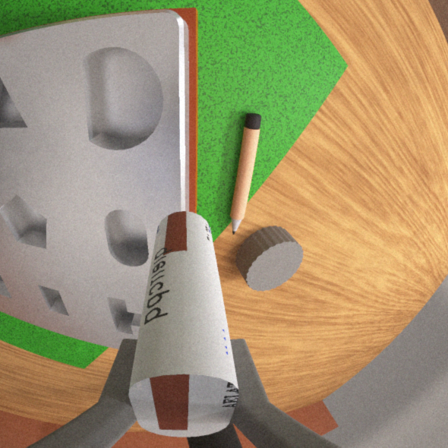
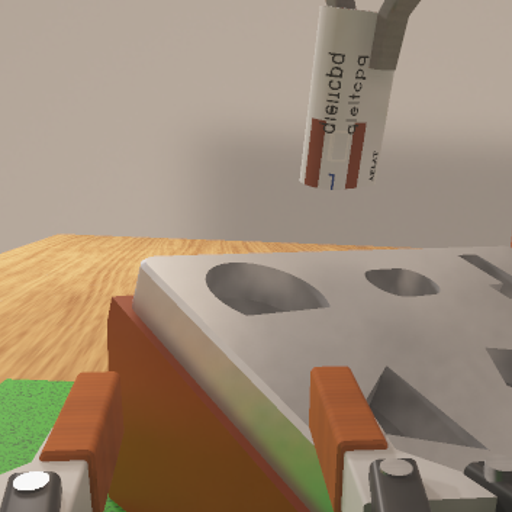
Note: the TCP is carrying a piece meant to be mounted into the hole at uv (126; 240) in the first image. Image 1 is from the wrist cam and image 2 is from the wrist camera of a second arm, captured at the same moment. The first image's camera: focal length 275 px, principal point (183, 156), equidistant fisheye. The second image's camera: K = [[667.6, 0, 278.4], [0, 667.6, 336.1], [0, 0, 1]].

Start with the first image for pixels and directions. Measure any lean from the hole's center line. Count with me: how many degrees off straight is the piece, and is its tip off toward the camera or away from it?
9 degrees, away from the camera.
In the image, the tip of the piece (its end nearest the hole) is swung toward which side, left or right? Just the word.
left
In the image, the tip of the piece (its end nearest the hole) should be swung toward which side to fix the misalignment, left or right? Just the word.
right
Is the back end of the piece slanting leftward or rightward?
It slants rightward.
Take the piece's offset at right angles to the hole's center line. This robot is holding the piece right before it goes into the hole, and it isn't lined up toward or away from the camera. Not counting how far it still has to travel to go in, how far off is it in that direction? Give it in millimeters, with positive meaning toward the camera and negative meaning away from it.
+26.6 mm
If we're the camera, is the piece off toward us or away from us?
toward us
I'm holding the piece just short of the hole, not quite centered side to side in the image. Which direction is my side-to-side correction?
Leftward.
